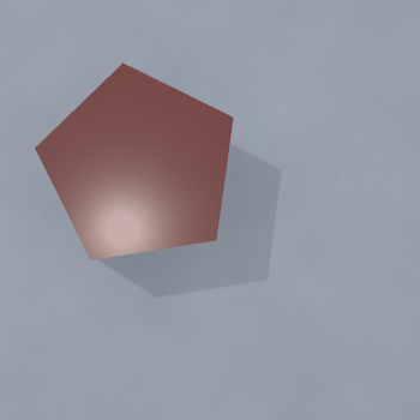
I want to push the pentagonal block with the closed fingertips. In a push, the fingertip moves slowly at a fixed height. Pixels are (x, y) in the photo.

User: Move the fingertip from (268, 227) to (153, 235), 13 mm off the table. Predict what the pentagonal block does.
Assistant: It slides, and turns clockwise by about 35° (seen from above).
